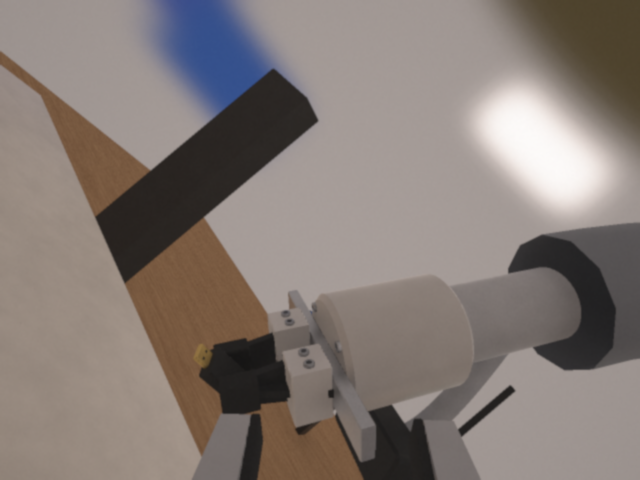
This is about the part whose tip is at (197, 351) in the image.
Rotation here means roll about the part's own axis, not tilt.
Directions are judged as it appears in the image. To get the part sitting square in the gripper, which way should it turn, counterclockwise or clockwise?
Counterclockwise
